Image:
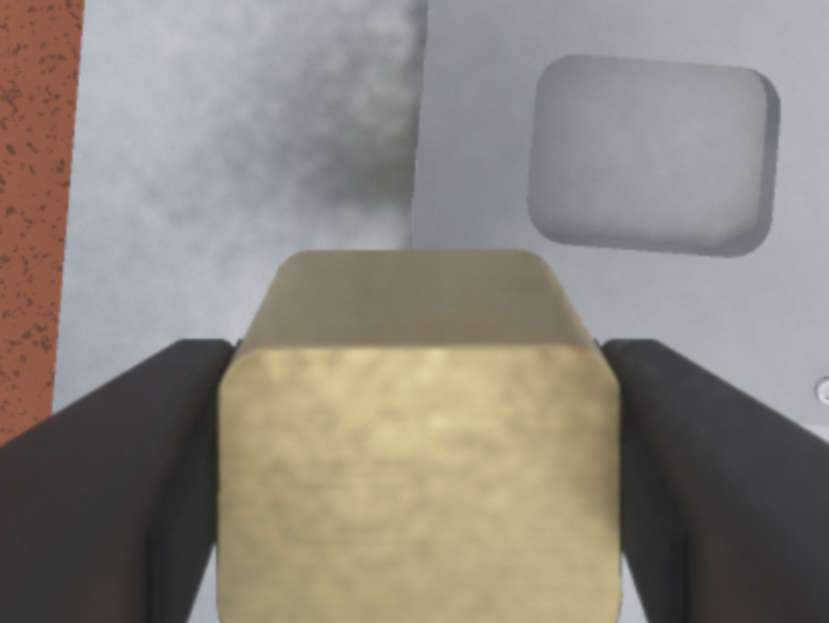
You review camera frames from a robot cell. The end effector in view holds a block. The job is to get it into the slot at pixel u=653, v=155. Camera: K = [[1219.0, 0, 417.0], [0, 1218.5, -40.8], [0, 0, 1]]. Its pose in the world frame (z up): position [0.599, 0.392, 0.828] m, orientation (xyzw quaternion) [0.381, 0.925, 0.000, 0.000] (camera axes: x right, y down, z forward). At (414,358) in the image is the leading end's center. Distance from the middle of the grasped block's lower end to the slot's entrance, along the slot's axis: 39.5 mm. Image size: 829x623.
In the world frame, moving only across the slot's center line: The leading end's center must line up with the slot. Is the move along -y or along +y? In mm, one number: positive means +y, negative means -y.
12.8
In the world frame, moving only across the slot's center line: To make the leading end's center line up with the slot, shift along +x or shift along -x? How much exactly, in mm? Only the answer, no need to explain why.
-x, 38.1 mm
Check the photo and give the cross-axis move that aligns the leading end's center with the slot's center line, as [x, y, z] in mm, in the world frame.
[-38.1, 12.8, 0.0]
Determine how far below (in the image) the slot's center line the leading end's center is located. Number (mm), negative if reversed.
17.7
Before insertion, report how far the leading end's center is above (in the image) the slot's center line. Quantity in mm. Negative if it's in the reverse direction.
-17.7
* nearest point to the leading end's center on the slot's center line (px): (718,209)
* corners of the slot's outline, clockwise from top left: (538,50), (784,70), (769,261), (523,241)
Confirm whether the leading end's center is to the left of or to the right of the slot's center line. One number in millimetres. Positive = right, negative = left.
-36.1
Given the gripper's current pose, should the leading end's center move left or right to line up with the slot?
right
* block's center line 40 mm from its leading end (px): (419,489)
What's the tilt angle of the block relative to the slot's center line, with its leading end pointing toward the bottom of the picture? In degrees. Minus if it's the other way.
3
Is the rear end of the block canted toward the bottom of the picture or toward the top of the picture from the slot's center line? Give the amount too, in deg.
up, 3 deg
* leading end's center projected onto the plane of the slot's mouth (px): (415,273)
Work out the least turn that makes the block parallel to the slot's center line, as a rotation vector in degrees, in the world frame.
[-1, 2, 0]
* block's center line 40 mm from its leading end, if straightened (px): (413,510)
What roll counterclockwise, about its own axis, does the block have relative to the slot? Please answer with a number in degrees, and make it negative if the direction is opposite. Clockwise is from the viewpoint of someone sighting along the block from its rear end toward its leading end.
5
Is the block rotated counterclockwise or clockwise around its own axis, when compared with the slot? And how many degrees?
counterclockwise, 5 deg
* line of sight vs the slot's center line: 14 deg
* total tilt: 3 deg
